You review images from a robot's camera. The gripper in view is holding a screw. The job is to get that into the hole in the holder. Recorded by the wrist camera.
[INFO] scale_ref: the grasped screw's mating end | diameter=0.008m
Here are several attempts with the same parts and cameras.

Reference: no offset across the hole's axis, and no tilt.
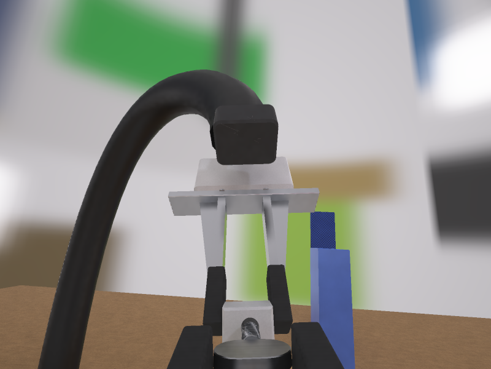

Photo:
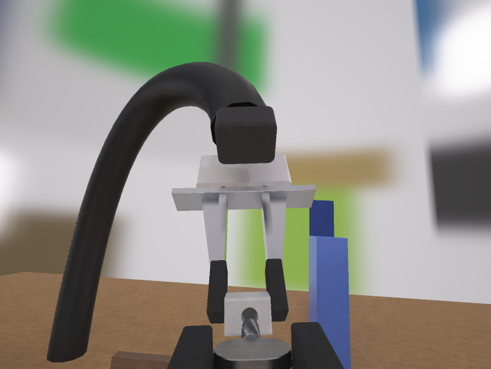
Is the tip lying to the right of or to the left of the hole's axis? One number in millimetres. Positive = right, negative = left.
-0.2

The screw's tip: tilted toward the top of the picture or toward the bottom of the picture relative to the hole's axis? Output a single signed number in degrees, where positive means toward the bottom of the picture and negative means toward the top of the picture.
0

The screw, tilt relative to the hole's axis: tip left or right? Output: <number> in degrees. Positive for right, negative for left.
0

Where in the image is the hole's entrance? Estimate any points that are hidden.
(249,316)

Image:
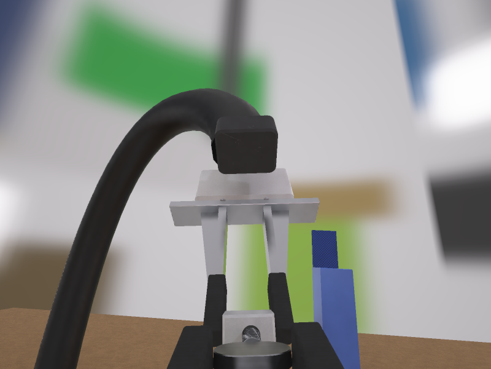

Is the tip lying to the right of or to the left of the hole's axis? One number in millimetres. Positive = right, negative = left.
0.1

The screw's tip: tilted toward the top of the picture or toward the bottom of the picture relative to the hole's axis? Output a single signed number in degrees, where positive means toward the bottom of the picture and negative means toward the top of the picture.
0

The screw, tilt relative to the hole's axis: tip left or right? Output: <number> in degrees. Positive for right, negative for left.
1

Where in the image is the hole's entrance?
(251,336)

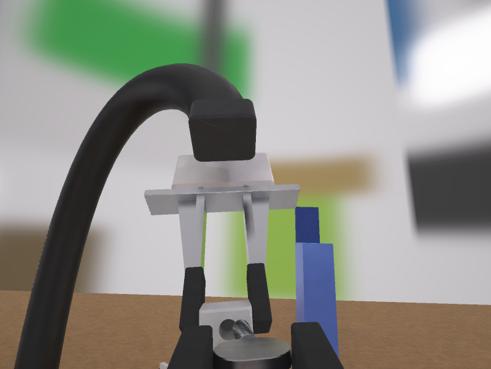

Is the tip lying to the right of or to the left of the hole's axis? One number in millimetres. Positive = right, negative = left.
5.7

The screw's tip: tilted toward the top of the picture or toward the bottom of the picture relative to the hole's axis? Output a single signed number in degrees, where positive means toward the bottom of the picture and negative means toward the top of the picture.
-1

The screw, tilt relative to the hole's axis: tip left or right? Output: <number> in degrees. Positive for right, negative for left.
-6

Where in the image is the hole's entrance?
(228,329)

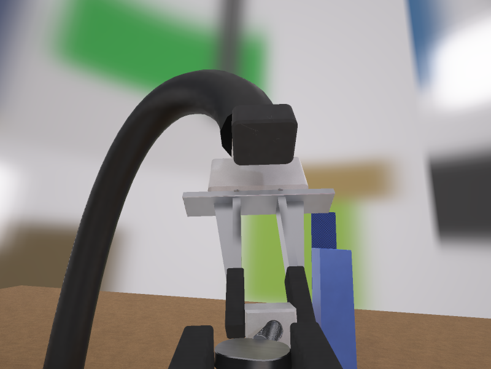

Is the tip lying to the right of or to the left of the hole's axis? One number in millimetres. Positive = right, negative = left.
-0.4

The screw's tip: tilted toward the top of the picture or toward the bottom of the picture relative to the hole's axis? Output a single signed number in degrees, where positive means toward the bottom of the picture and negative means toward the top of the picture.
-2

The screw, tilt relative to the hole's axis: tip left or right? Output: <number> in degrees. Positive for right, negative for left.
21

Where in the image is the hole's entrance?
(273,330)

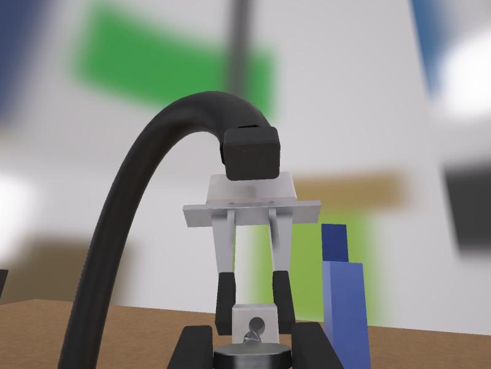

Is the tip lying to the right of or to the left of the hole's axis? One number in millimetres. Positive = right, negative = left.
-2.4

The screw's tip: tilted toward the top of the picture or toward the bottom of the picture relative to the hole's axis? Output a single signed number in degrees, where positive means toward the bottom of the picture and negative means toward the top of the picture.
4

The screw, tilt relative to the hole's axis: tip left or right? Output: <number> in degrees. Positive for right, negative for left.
-1

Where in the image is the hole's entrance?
(256,326)

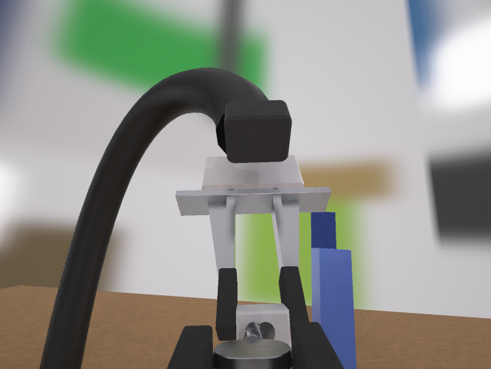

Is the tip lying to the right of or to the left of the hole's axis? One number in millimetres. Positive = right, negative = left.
-5.4

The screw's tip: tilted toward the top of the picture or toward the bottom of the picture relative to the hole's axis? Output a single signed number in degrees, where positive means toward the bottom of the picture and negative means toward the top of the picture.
0

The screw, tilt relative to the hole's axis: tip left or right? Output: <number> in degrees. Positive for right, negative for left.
3

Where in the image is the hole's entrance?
(265,332)

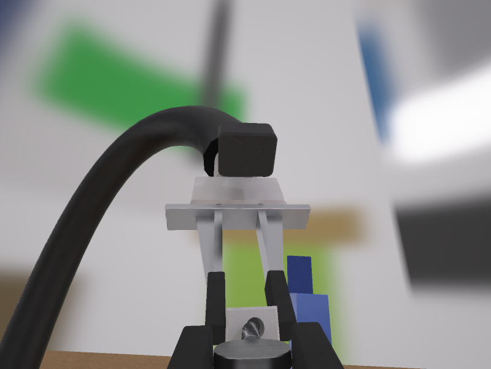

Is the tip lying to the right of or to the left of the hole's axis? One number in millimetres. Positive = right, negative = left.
-2.5

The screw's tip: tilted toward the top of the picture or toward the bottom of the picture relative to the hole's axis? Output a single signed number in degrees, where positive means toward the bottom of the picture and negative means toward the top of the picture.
-10

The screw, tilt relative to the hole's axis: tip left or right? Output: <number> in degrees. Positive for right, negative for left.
6

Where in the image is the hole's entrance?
(255,328)
